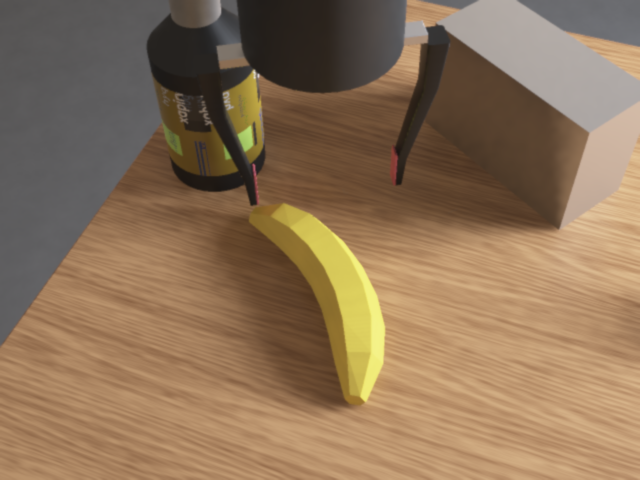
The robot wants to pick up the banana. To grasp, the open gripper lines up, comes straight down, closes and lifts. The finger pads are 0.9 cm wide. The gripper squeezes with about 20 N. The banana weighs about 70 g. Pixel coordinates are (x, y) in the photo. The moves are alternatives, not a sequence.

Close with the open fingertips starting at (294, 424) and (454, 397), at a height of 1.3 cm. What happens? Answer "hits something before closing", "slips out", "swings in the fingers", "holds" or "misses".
misses

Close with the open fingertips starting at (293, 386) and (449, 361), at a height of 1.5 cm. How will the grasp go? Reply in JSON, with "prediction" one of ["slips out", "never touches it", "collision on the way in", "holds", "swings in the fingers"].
{"prediction": "slips out"}

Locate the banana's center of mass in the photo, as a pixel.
(328, 280)
